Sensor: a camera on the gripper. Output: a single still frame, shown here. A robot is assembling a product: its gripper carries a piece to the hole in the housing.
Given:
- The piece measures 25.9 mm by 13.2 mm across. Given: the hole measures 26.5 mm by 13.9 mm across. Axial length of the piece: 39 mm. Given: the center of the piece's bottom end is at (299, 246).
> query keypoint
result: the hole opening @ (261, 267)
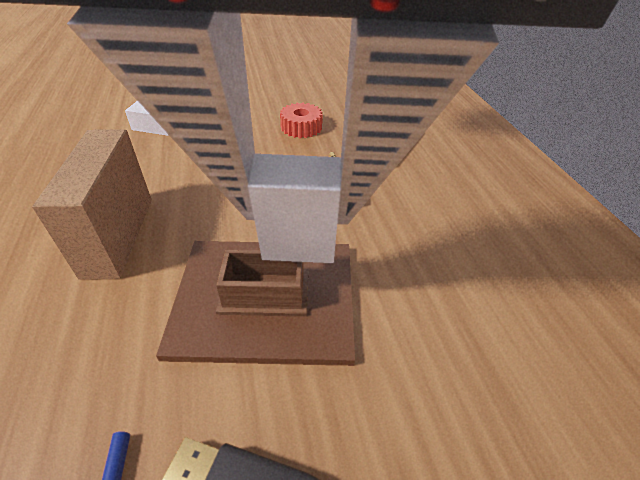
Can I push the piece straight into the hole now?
Not yet. Tilt the piece's top 11° away from the camera, pivoting on its tip. Move the piece 14.5 mm left and 2.8 mm toward the camera. Then guide it straight in.
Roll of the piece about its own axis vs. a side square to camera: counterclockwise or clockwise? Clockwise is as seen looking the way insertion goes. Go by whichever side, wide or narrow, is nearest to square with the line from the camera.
Clockwise
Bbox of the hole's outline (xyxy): [222, 252, 297, 282]
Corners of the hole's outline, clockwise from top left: (229, 252), (297, 254), (295, 282), (222, 280)
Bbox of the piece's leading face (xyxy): [262, 230, 334, 263]
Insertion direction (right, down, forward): [-0.02, 0.71, 0.71]
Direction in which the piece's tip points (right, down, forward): [-0.02, 0.57, 0.82]
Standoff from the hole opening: 6.7 mm
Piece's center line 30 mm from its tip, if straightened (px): (297, 180)
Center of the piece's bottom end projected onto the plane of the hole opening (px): (299, 258)
